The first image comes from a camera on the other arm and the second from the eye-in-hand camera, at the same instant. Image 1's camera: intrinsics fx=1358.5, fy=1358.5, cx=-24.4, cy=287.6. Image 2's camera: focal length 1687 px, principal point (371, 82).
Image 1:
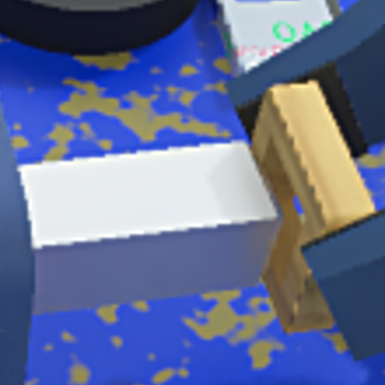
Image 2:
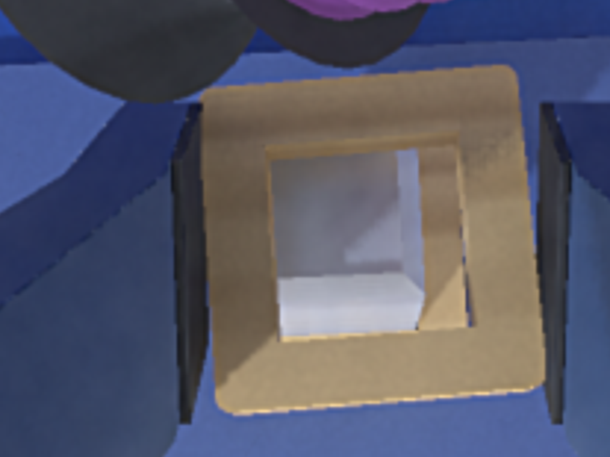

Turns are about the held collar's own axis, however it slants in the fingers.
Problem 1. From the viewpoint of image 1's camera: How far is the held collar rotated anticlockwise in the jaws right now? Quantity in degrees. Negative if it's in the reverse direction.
-5
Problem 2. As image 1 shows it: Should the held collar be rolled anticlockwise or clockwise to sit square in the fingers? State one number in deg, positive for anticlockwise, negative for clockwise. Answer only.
5
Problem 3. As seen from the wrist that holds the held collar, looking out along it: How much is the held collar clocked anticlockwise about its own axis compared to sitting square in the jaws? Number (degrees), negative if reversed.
5
